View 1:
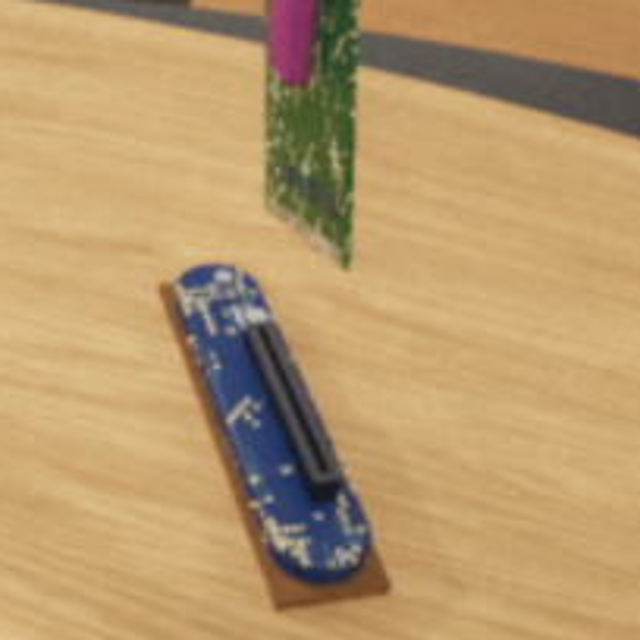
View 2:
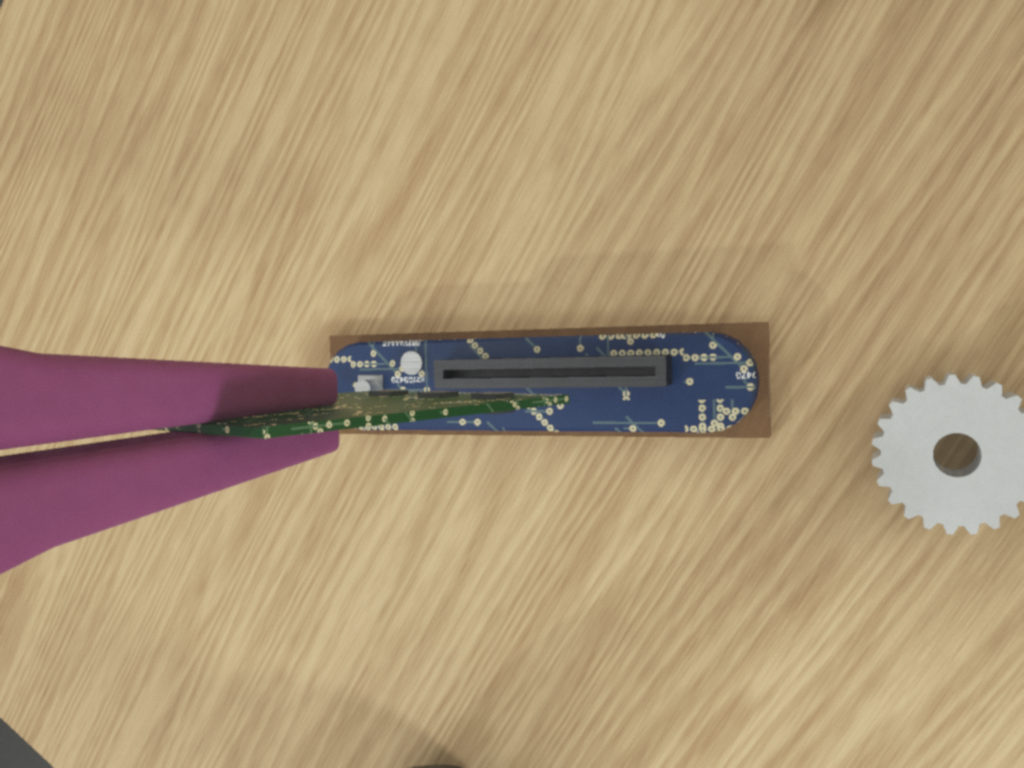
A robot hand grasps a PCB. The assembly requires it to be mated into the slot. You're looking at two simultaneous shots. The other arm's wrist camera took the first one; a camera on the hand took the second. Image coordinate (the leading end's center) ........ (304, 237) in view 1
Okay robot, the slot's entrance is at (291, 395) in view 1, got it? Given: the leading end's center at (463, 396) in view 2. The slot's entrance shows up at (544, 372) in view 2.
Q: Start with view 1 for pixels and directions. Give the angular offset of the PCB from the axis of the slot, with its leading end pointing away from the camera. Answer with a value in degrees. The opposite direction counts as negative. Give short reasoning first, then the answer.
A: If it were straight, the PCB would be seen about 57° from end-on
It's seen about 75° from end-on
Its back end leans 75 - 57 = 18° away from the camera, so its leading end points toward the camera
So: -18

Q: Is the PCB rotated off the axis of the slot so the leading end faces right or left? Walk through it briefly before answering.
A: Leading end at (304, 237)
30 mm back along its center line: (306, 105)
If it were straight, that would be at (321, 121)
The difference has a component of 17.5 px left
At about 4.66 px/mm, that's 17.5 / 4.66 = 3.8 mm
Its back end leans asin(3.8 / 30) = 7° that way, so its leading end points right
So: Right

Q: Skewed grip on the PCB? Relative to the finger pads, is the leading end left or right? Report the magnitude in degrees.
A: 0 degrees

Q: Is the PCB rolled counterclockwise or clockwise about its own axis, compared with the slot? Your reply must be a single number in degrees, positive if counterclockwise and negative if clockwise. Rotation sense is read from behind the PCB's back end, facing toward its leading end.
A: 0
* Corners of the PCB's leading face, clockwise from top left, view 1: (265, 210), (271, 210), (350, 269), (343, 270)
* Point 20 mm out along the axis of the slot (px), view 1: (301, 331)
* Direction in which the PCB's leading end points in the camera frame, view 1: [0.01, 0.89, 0.46]
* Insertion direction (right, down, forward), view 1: [-0.07, 0.69, 0.72]
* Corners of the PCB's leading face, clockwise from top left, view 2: (376, 390), (567, 394), (567, 403), (376, 397)
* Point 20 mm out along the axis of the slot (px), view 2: (515, 377)
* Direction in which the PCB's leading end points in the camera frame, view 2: [0.66, -0.06, 0.75]
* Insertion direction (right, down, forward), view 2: [0.36, -0.06, 0.93]
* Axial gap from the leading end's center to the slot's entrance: 46.5 mm
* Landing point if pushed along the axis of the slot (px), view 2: (540, 382)
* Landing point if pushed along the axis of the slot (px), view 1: (280, 393)
